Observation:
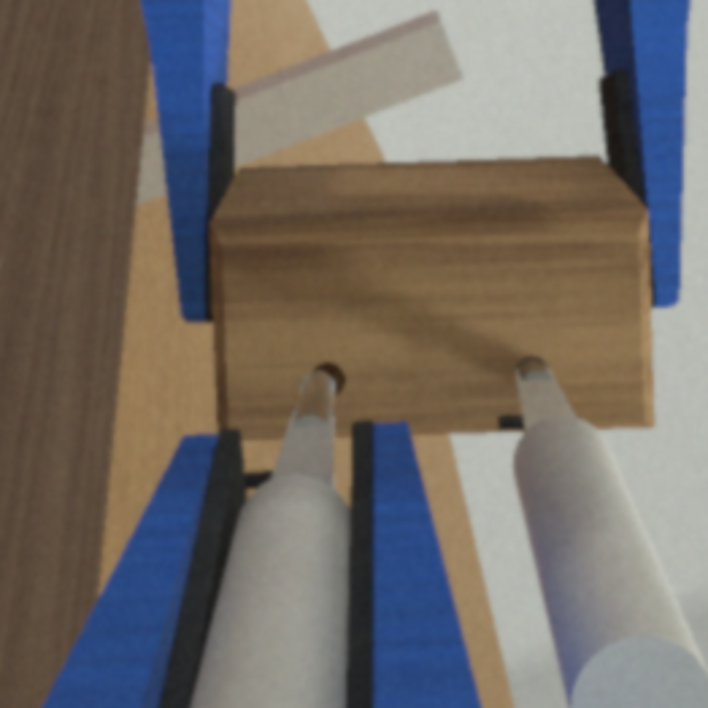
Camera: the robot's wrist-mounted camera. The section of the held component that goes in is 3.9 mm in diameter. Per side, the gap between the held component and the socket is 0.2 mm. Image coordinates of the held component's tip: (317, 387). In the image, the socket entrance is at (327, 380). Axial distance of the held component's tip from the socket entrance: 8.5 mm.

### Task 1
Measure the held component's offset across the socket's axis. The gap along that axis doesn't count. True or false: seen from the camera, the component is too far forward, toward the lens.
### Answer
True

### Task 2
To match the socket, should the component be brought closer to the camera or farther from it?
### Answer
Farther

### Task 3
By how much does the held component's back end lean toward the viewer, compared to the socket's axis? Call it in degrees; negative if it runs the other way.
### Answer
0.7

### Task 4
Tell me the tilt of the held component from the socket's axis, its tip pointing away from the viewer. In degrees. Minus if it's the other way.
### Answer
0.7

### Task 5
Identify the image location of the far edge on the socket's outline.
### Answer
(325, 397)

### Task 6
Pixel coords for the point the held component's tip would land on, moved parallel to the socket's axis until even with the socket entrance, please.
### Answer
(322, 348)

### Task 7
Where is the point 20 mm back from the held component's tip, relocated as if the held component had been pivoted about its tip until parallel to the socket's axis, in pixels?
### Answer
(302, 515)
